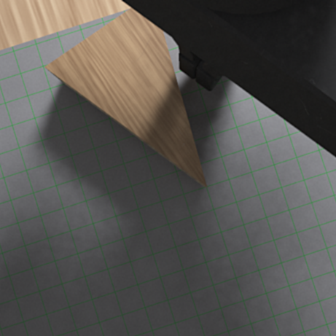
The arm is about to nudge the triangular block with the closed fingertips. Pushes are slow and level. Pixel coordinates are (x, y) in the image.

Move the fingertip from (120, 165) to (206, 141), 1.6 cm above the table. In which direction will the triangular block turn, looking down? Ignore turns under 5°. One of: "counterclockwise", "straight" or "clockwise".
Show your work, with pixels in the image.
In the image, it goes mostly right.
The center of mass is at (137, 88).
The push's line passes below the center of mass.
Pushing right, below the center of mass, turns it counterclockwise.
Answer: counterclockwise
